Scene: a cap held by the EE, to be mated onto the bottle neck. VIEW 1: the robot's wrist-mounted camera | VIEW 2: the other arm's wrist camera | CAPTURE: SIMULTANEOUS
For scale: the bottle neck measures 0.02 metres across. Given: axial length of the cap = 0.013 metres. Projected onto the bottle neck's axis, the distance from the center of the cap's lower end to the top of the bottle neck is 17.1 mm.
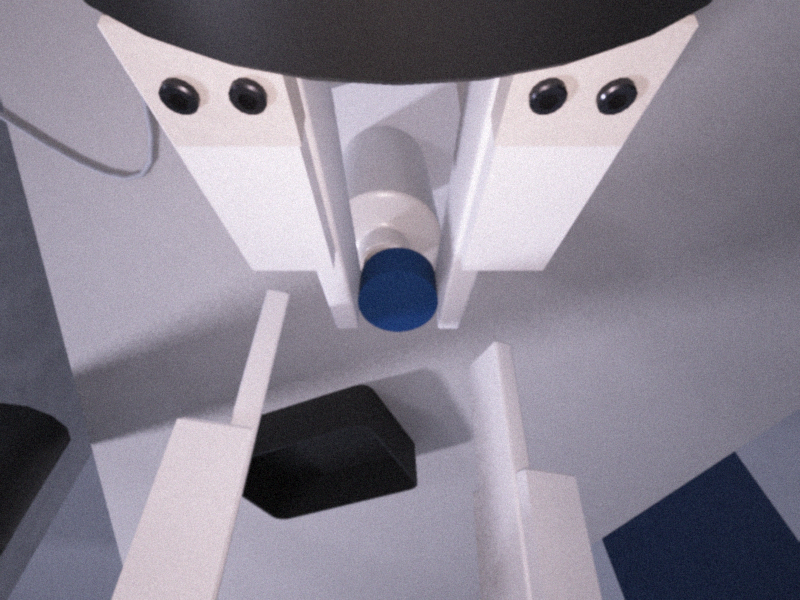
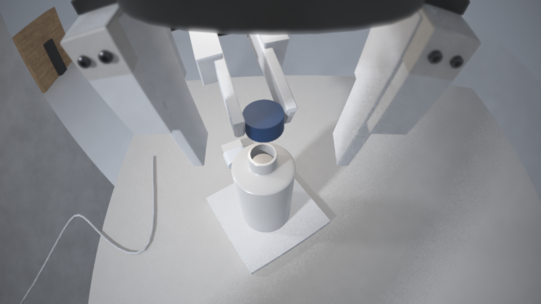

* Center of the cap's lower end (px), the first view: [397, 278]
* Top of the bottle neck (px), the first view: [385, 265]
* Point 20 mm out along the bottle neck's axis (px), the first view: [385, 299]
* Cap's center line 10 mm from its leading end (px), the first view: [397, 297]
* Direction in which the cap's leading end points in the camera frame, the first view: [0.00, -0.65, 0.76]
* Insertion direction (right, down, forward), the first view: [-0.03, -0.64, 0.76]
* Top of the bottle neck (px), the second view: [262, 153]
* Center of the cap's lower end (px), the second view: [264, 127]
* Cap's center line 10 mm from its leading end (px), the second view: [263, 116]
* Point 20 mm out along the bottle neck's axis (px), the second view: [261, 133]
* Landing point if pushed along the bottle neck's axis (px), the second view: [265, 144]
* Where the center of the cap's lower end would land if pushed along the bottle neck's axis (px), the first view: [396, 250]
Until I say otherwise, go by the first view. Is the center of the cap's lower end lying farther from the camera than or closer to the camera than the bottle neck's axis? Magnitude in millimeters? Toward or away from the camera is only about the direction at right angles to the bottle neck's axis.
Closer, 6.5 mm
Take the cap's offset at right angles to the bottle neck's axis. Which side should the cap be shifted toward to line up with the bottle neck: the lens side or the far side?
the far side
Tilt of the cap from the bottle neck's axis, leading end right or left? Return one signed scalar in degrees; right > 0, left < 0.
2
